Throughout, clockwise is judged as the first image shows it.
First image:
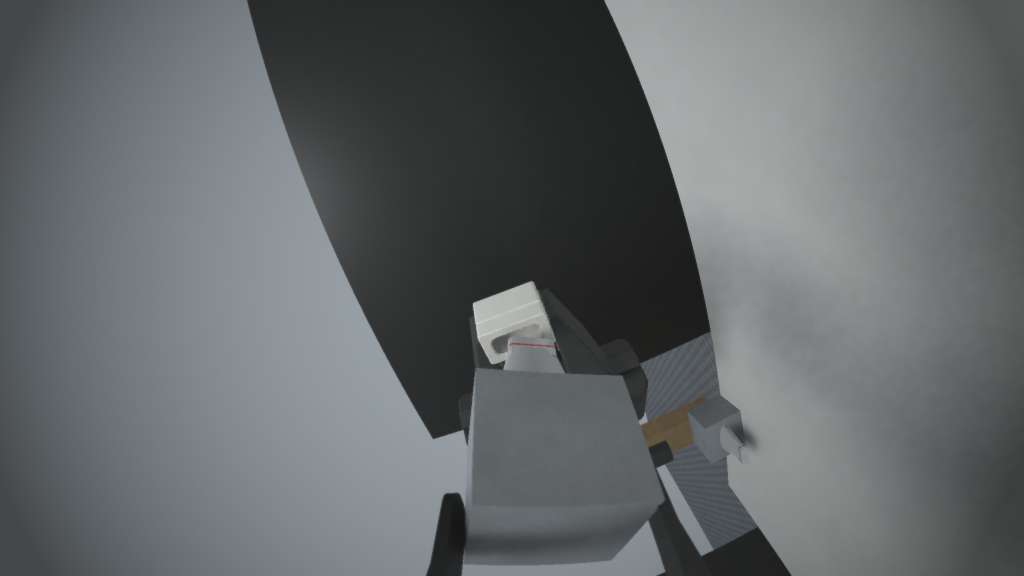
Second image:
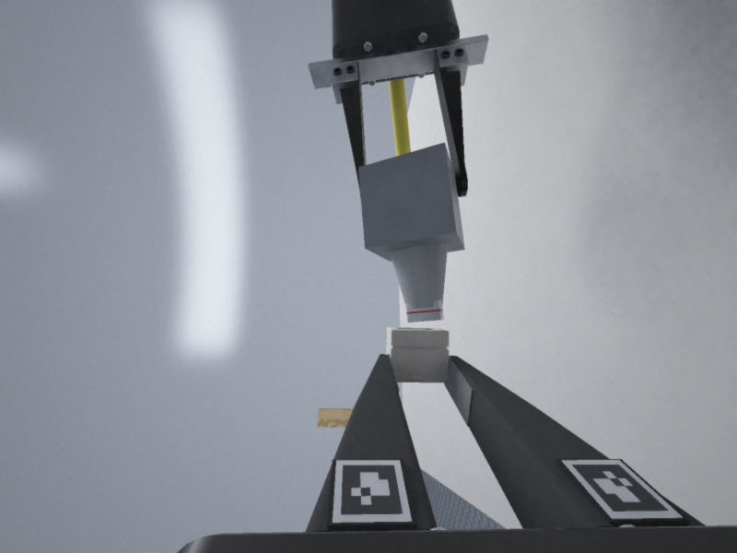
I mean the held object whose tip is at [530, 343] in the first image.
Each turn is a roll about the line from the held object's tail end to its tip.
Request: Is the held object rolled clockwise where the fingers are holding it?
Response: yes
